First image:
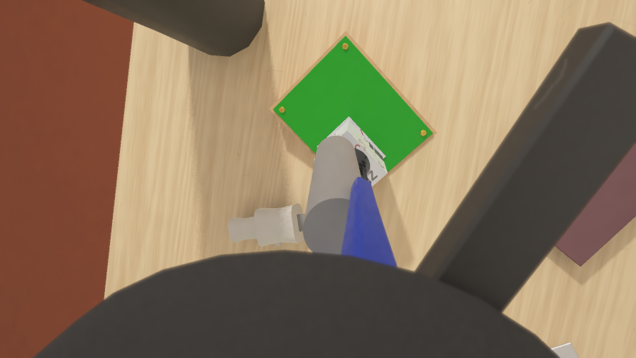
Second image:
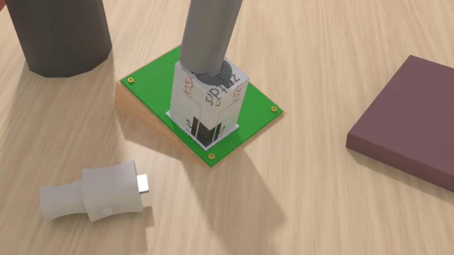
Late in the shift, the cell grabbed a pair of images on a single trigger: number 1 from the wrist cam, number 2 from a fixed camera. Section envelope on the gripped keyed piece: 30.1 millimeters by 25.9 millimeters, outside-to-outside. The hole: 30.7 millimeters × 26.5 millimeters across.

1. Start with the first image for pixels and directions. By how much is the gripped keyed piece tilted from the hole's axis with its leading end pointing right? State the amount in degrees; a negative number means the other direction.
-3.2

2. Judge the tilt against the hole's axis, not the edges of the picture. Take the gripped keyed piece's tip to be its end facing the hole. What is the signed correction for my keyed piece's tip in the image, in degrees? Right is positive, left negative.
3.2°

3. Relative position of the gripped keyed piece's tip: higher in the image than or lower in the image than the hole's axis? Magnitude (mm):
higher, 8.5 mm

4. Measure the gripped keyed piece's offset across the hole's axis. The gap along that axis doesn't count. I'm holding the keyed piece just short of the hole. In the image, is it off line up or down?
up

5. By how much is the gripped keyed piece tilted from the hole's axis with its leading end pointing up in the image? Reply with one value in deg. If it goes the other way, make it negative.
1.9

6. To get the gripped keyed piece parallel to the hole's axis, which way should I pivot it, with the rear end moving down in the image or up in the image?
up

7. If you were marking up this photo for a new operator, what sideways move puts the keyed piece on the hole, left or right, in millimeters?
Right, 9.7 mm
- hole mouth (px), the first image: [350, 167]
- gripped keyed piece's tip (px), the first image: [335, 155]
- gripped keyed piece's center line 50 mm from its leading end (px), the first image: [336, 176]
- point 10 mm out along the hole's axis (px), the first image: [350, 171]
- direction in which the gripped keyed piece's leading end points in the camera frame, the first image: [0.03, -0.30, 0.95]
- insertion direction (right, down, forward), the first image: [0.09, -0.27, 0.96]
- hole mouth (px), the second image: [212, 70]
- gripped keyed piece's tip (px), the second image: [198, 58]
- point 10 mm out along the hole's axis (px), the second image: [214, 60]
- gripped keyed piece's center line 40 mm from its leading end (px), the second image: [209, 15]
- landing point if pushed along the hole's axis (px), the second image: [198, 59]
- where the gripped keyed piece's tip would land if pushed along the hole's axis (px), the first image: [335, 154]
